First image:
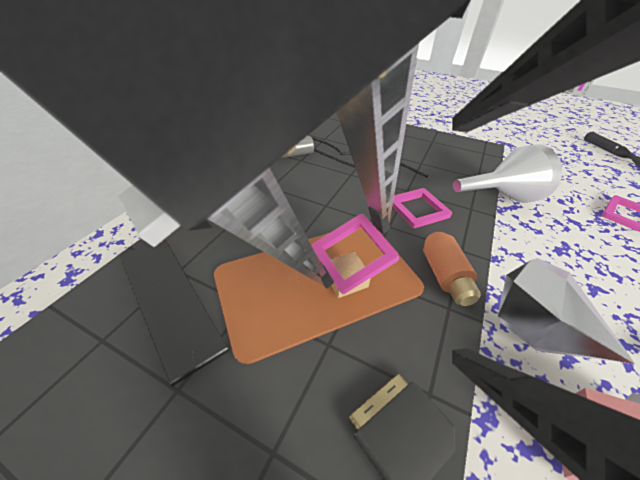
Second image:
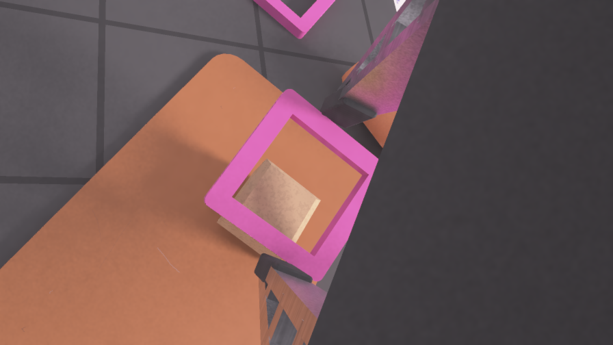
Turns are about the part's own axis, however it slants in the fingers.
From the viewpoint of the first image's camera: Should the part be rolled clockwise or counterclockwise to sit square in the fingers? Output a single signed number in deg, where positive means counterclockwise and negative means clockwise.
13
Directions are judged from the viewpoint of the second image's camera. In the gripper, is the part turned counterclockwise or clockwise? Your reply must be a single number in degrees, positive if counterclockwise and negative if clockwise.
-13
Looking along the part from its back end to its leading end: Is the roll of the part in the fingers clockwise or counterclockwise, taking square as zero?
clockwise
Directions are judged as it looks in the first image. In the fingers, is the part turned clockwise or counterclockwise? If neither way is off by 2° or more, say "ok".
clockwise
